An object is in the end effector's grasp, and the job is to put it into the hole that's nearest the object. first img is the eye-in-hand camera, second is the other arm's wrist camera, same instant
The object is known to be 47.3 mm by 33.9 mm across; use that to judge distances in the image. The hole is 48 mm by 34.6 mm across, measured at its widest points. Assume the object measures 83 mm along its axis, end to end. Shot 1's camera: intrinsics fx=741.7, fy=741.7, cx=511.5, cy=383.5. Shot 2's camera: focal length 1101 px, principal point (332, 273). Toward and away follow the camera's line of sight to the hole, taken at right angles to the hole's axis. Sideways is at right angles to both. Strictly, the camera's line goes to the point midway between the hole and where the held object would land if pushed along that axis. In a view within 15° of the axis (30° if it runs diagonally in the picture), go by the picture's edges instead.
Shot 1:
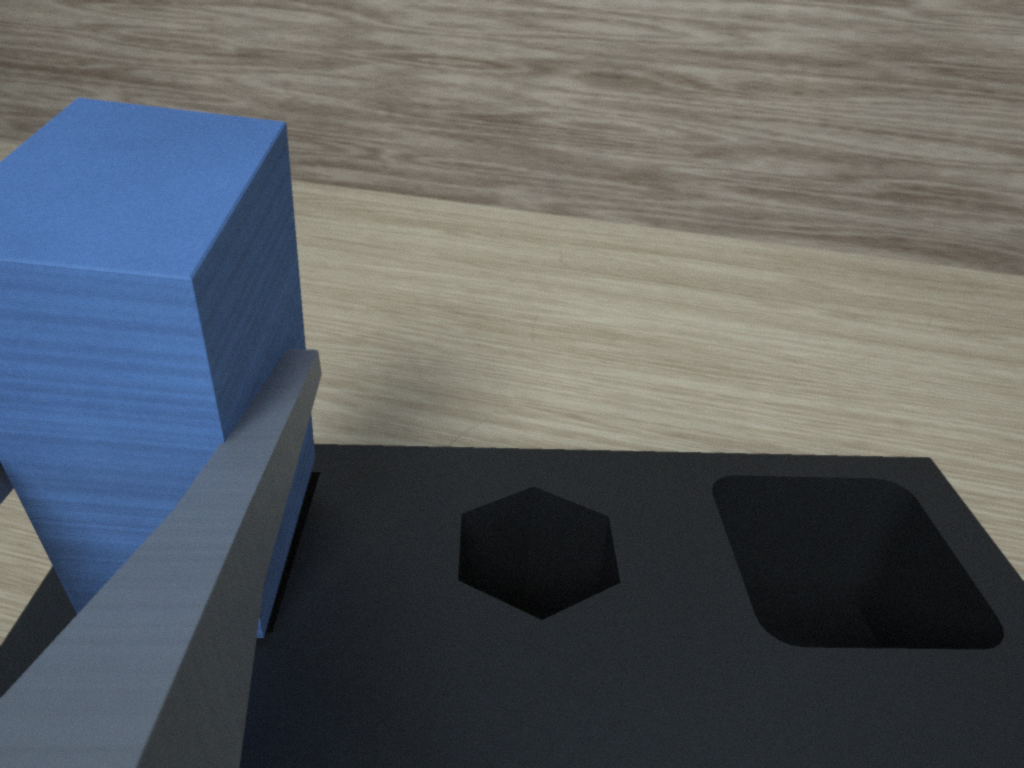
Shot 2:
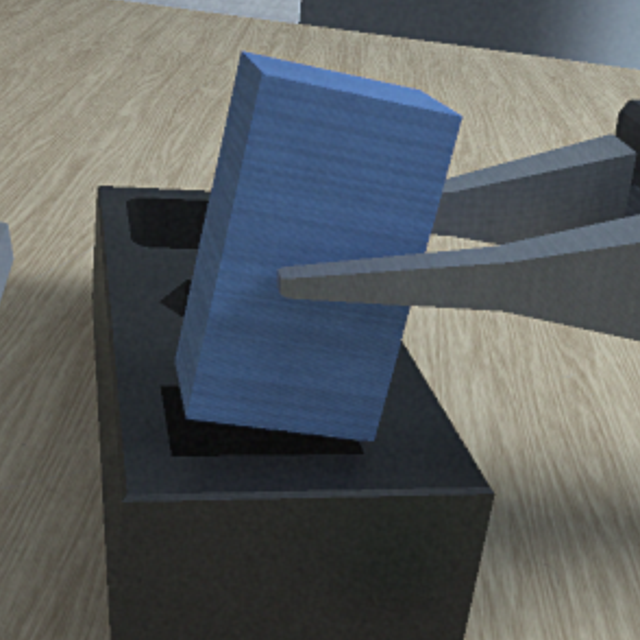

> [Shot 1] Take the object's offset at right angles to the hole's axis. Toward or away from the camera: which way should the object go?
Away from the camera
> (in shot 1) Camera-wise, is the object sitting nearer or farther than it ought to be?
nearer
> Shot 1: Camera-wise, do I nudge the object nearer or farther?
farther
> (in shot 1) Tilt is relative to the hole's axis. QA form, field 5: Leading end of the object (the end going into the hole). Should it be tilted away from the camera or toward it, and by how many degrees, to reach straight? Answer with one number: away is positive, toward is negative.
-9°
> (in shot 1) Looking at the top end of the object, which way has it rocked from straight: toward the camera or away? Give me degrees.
Toward the camera, 9°
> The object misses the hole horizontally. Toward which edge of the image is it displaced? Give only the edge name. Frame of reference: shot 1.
left
